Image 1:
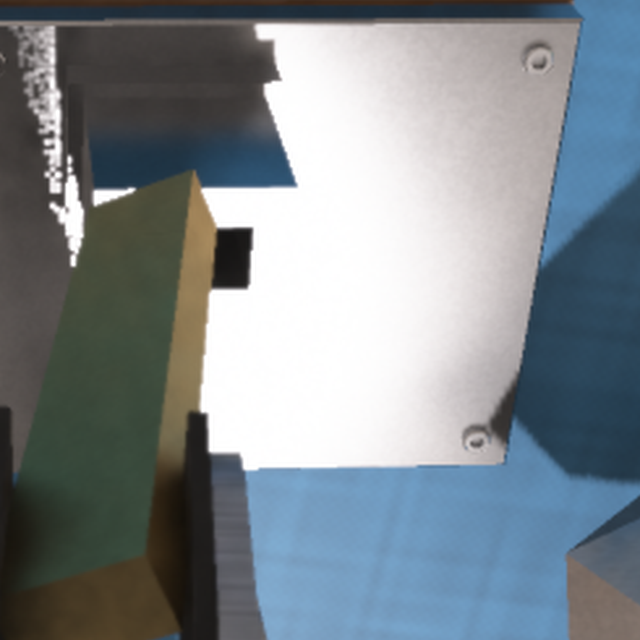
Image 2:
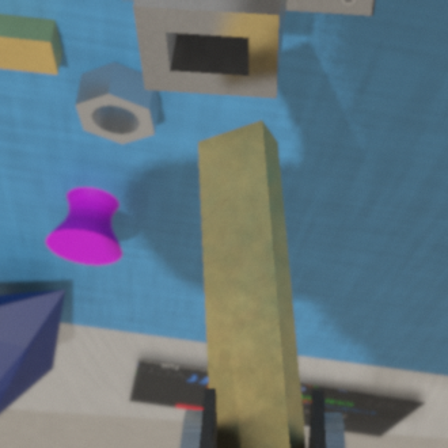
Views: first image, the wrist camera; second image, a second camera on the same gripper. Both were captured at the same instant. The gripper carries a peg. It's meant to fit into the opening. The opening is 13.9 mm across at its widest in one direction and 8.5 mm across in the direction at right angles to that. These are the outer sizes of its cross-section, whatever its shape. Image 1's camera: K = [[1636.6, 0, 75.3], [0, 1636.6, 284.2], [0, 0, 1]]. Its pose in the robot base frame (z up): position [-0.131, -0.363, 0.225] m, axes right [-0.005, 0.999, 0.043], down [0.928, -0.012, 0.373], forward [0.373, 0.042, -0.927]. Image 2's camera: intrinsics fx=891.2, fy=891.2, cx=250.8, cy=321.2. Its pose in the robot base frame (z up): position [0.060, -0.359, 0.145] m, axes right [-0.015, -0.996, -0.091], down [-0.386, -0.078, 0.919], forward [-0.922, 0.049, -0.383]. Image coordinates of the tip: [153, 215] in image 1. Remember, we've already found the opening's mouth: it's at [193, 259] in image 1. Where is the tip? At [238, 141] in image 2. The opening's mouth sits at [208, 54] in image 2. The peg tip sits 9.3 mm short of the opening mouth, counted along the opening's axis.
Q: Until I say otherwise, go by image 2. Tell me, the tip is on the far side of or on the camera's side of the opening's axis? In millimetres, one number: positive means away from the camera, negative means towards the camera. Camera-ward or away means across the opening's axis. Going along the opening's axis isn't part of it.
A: 9.9
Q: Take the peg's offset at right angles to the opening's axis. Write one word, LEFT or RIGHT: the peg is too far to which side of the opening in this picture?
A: RIGHT
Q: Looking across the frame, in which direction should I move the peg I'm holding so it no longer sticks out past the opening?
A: To the left.
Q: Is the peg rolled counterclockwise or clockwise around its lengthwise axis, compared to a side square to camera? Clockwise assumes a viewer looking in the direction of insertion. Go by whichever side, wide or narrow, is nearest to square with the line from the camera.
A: counterclockwise
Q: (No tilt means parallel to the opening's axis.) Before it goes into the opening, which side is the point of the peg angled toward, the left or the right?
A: It's angled toward the left.
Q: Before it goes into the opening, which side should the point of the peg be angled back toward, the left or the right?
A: It should be angled back toward the right.
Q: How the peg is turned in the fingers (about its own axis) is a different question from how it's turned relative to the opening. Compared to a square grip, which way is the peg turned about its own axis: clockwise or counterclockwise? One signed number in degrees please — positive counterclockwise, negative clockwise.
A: 24
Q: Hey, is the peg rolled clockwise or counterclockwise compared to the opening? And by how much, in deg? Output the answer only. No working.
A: counterclockwise, 24°
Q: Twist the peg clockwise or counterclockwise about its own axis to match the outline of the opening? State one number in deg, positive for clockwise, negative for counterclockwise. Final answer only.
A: 24
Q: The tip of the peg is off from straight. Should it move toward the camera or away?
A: away
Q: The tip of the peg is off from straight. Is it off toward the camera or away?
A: toward
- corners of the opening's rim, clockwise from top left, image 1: [135, 227], [254, 226], [249, 289], [133, 291]
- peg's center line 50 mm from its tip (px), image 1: [111, 454]
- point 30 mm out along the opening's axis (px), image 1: [224, 402]
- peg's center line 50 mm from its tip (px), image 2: [256, 410]
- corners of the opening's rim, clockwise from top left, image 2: [165, 32], [248, 37], [249, 76], [169, 70]
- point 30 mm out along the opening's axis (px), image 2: [185, 192]
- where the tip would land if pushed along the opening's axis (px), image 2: [243, 102]
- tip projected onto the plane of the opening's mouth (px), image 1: [146, 176]
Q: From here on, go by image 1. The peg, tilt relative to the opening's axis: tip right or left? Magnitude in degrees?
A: right, 8°
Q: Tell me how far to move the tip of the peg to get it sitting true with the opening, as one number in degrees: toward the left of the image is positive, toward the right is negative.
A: 8°
